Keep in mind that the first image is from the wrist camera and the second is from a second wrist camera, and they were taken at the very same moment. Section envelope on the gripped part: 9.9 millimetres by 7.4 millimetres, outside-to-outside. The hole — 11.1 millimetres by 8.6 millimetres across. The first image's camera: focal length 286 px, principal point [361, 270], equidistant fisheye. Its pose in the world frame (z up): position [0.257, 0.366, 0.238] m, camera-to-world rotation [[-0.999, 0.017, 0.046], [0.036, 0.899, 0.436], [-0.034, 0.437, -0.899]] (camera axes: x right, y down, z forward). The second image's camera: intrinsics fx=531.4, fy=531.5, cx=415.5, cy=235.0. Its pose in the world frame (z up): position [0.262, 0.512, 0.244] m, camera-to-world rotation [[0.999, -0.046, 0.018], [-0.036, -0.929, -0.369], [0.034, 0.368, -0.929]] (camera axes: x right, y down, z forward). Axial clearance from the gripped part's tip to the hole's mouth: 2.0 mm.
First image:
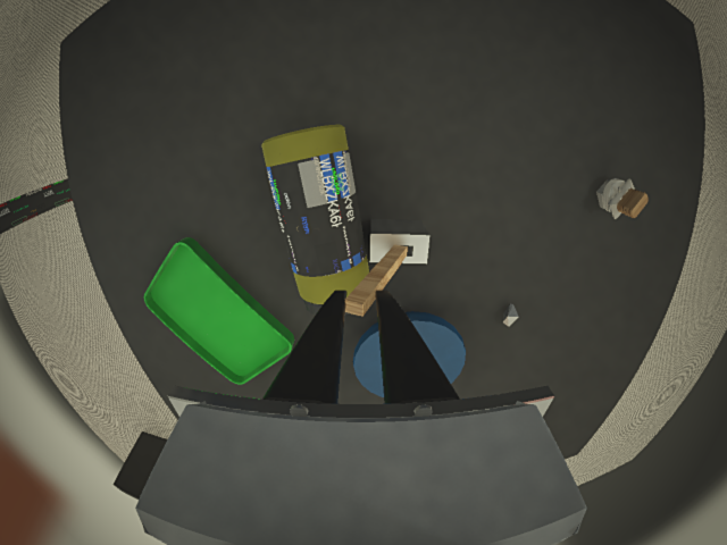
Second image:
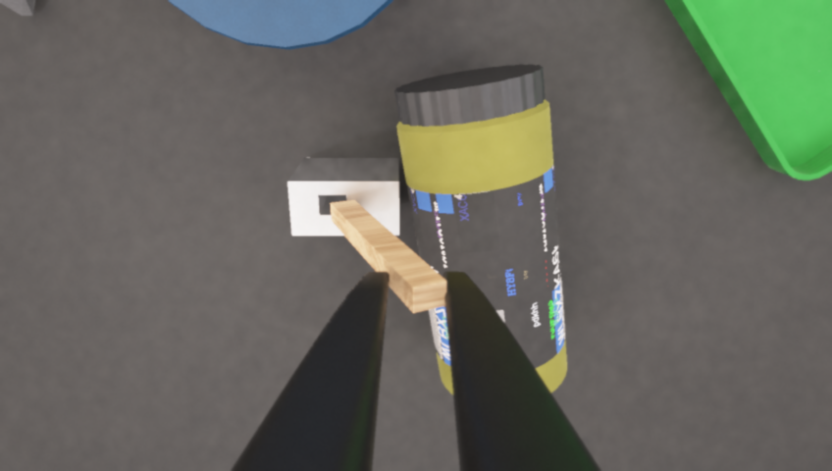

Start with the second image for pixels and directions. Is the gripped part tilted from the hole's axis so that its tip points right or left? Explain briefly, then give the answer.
Tip at [342, 210]
50 mm back along its center line: [387, 254]
If it were straight, that would be at [327, 262]
The difference has a component of 54.7 px right
At about 3.19 px/mm, that's 54.7 / 3.19 = 17.1 mm
Its tail end leans asin(17.1 / 50) = 20° that way, so its tip points left
Answer: Left

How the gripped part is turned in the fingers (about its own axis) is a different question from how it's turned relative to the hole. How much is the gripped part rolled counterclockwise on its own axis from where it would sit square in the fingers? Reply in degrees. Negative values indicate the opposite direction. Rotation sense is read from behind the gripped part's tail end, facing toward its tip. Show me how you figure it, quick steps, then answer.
Across its tip, its midline runs from [330, 211] to [354, 208]
Square in the fingers, that would run from [330, 211] to [354, 208]
So it's rolled about 0°
Answer: 0

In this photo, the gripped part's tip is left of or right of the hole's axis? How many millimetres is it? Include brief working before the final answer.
Tip at [342, 210], hole at [332, 205]
Gap along the axis ≈ 2.0 mm
Pushed straight in, it lands at [343, 208]
Its miss has a component of 10.9 px right
Scale that way ≈ 2.52 px/mm
Offset = 10.9 / 2.52 = 4.3 mm
Answer: Right, 4.3 mm

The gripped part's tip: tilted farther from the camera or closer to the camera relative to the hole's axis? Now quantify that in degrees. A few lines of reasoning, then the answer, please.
Tip at [342, 210]
50 mm back along its center line: [387, 254]
If it were straight, that would be at [327, 262]
The difference has a component of 20.3 px closer to the camera
At about 2.91 px/mm, that's 20.3 / 2.91 = 7.0 mm
Its tail end leans asin(7.0 / 50) = 8° that way, so its tip points farther from the camera
Answer: Farther, 8°
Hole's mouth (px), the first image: [405, 251]
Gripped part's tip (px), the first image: [400, 250]
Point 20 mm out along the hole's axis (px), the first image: [408, 261]
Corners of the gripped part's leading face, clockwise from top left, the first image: [394, 244], [407, 246], [406, 255], [394, 253]
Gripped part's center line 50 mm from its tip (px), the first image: [376, 280]
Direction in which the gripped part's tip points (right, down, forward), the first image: [0.40, -0.41, 0.82]
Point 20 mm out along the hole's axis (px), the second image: [326, 222]
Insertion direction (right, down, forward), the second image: [-0.03, -0.37, 0.93]
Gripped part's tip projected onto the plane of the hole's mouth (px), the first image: [400, 249]

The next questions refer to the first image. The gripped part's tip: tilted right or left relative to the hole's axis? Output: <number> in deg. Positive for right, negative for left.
21

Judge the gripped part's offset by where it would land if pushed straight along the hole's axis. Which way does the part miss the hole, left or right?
left

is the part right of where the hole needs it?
no
